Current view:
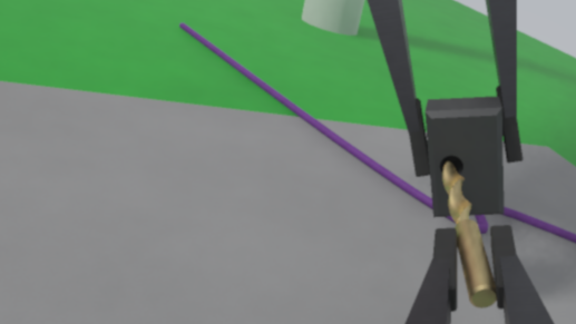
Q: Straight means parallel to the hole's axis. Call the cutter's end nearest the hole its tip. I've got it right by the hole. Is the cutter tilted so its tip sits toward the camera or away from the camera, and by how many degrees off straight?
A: Tip toward the camera, 5°
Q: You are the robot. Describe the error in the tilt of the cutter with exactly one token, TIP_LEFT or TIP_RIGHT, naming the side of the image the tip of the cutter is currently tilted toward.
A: TIP_LEFT
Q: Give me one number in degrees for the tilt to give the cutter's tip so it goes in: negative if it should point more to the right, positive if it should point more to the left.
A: -8°
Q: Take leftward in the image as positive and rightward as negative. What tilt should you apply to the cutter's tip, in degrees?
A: -8°
